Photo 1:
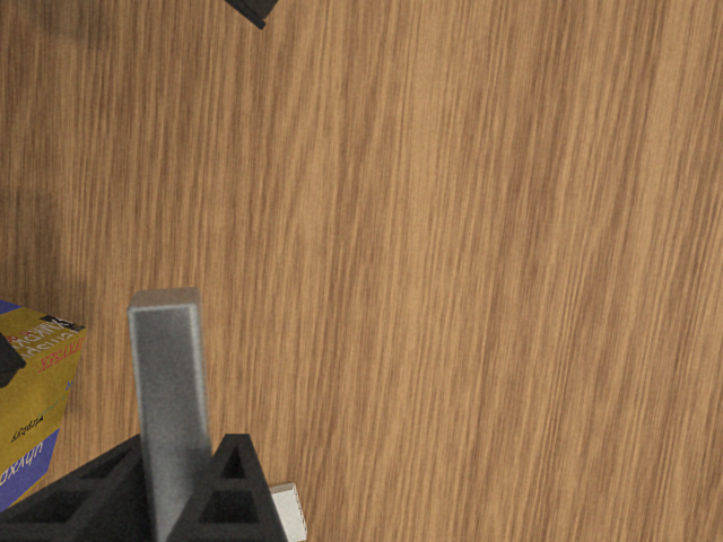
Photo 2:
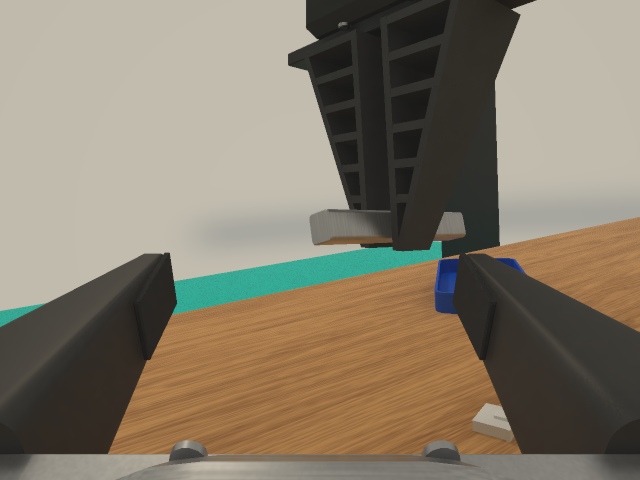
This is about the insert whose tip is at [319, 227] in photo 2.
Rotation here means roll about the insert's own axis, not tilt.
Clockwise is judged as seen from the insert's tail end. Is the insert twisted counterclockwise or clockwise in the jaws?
Clockwise
